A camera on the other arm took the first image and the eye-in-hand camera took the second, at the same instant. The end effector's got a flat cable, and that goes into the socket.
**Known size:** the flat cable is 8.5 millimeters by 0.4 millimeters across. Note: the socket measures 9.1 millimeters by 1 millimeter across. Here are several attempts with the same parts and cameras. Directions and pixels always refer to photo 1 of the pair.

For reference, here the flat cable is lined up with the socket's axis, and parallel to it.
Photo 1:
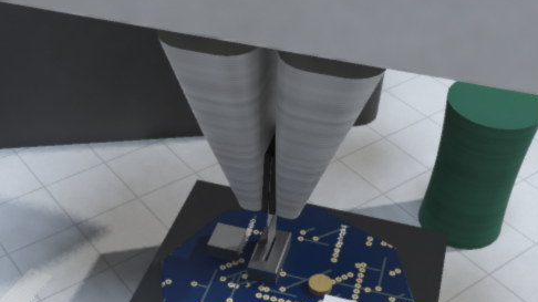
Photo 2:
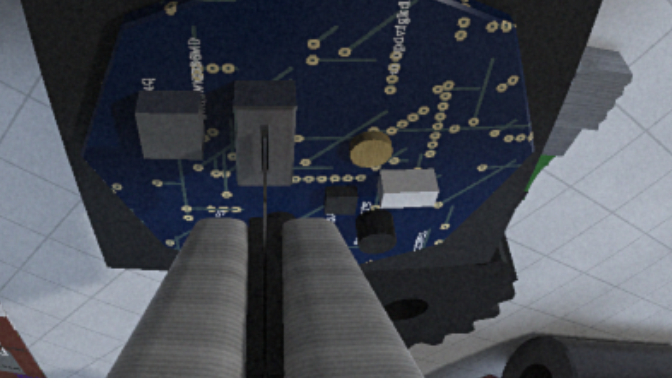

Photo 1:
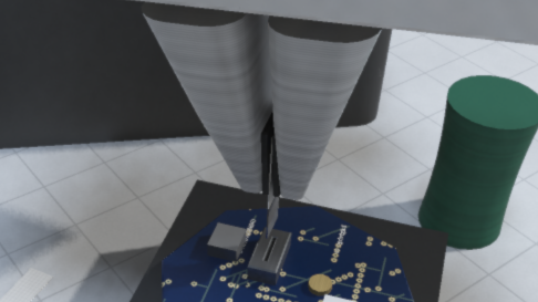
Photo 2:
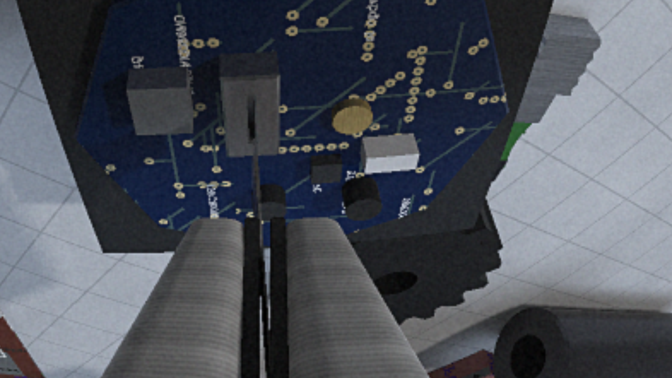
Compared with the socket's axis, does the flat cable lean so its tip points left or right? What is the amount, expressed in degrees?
0°

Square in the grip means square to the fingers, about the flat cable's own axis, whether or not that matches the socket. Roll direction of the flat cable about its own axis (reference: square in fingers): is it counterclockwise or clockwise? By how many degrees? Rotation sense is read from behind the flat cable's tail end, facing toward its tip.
clockwise, 2°

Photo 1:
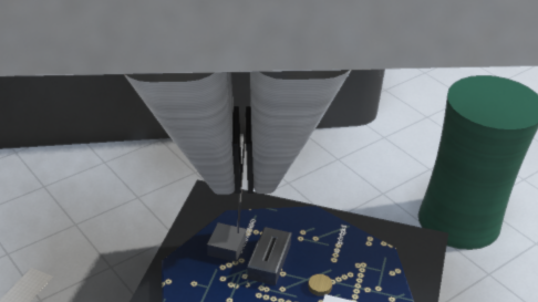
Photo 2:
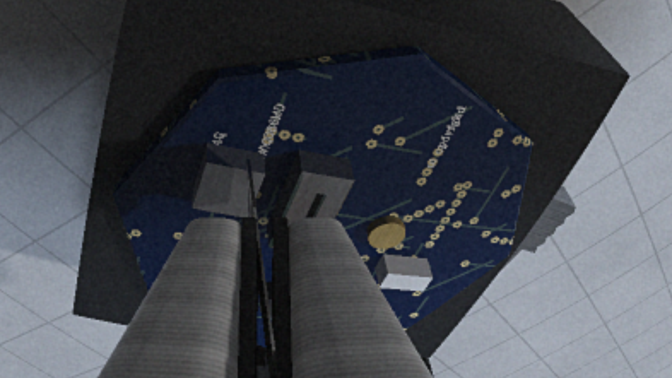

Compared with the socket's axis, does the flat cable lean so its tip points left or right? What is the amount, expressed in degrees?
left, 2°

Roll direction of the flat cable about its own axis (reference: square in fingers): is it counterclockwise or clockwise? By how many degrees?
counterclockwise, 1°

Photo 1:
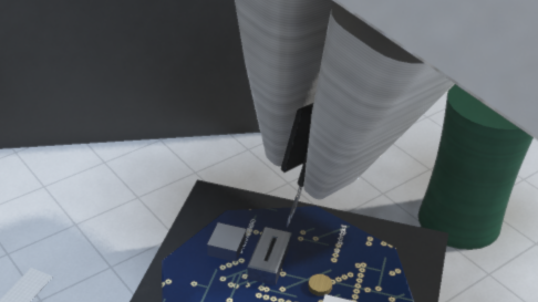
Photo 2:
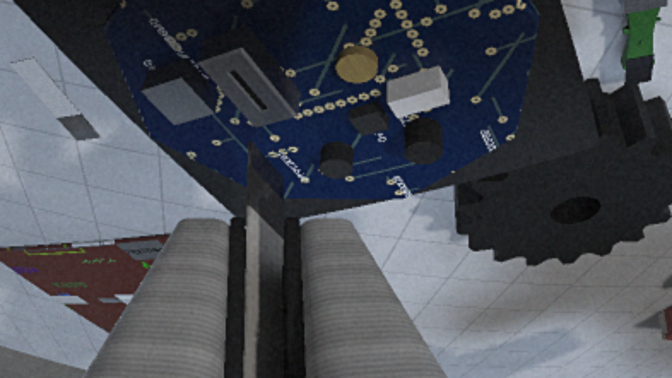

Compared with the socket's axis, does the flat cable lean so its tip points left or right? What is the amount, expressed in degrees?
left, 9°

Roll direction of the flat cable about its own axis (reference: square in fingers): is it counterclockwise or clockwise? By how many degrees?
counterclockwise, 29°
